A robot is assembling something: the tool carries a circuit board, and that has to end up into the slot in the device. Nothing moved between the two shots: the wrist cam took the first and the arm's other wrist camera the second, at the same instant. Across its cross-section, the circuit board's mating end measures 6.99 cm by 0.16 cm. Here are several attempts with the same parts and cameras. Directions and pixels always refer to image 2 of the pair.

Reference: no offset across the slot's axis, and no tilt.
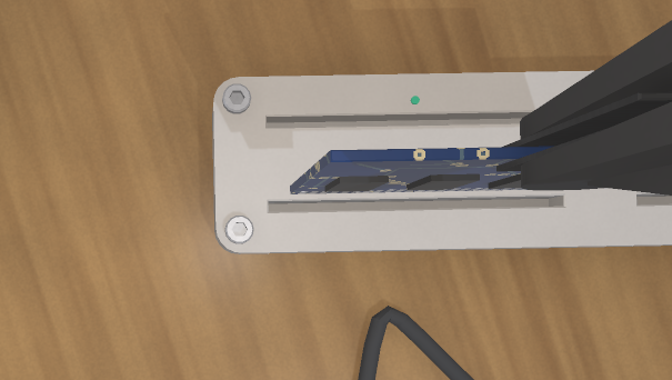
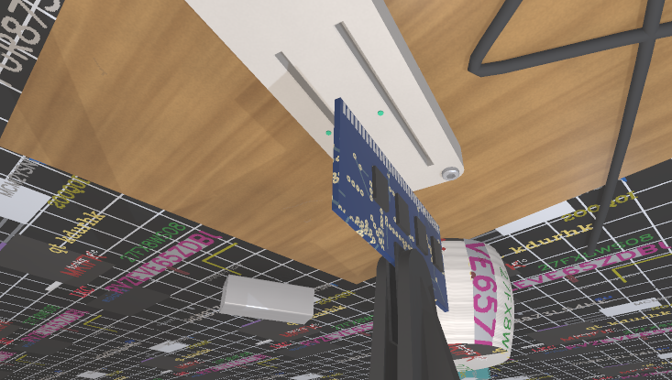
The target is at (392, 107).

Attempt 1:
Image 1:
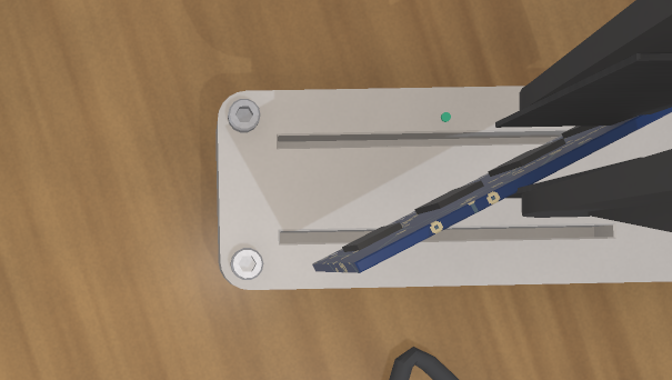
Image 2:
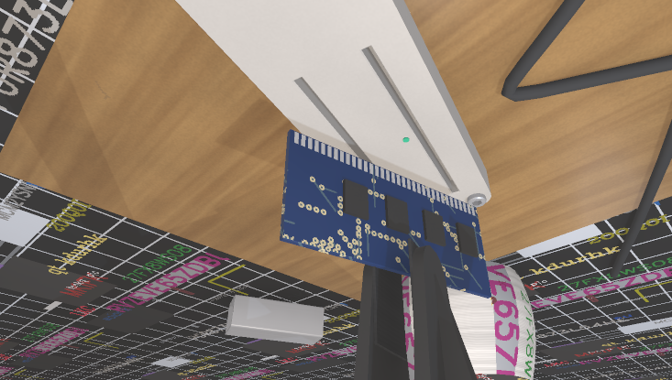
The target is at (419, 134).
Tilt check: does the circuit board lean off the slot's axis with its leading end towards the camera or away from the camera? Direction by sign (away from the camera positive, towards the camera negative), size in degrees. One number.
-2
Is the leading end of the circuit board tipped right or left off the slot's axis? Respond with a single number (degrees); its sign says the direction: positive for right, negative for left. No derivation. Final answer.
-1
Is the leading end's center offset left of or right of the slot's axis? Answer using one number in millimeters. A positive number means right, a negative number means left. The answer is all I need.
-9
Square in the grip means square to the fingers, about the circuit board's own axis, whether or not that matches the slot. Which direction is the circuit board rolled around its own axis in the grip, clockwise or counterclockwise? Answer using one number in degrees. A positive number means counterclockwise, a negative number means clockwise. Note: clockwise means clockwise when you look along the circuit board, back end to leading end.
26
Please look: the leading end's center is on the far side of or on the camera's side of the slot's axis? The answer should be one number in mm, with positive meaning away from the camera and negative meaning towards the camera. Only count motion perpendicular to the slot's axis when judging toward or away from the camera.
3

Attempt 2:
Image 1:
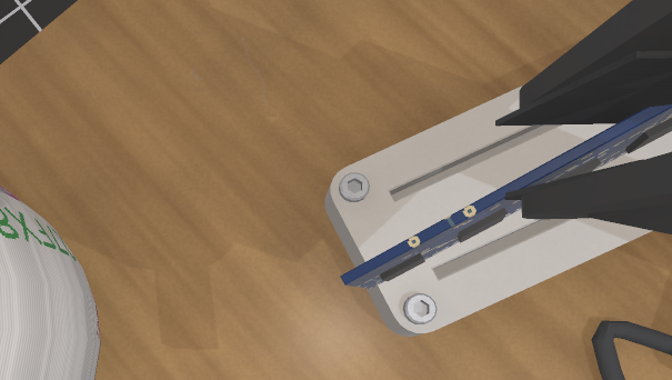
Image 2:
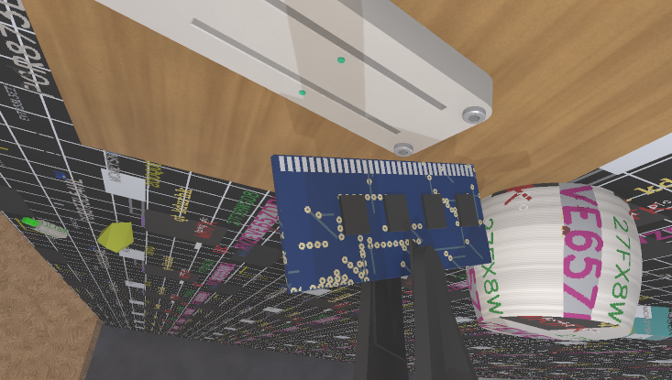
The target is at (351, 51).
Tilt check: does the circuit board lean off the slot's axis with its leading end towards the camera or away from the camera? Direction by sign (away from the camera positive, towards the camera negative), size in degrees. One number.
-13
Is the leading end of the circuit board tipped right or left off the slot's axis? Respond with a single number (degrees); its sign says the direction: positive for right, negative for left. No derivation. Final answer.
-15
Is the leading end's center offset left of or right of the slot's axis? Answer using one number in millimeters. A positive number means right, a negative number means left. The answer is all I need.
13
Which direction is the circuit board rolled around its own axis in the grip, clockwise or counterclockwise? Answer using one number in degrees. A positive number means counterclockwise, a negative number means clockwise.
29
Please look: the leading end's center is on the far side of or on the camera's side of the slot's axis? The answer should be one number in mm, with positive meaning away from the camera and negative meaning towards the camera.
15
